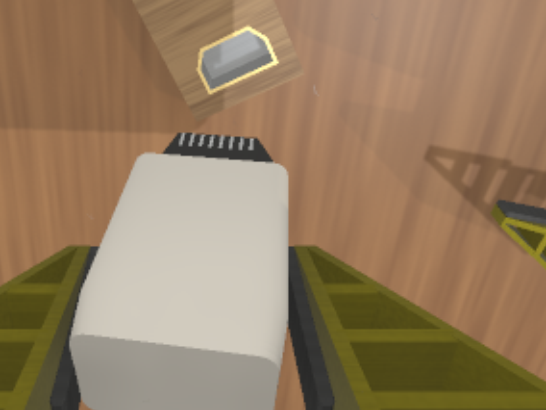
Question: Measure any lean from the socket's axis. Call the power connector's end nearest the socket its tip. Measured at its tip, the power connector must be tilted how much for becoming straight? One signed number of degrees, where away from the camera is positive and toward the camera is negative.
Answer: +8°

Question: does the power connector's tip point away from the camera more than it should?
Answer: no

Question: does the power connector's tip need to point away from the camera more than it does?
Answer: yes

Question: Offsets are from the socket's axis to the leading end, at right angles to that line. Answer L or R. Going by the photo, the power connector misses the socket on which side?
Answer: L

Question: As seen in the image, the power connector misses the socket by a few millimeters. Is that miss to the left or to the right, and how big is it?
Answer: To the left, 3.1 mm

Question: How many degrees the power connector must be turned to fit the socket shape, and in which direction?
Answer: 27° counterclockwise

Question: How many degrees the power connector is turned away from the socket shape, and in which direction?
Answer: 27° clockwise

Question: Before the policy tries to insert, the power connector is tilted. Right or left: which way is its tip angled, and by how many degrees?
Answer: Right, 5 degrees

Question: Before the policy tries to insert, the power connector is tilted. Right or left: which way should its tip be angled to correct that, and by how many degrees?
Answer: Left, 5 degrees

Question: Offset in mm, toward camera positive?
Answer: -1.0 mm

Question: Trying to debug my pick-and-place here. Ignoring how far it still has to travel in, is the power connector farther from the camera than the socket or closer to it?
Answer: Farther
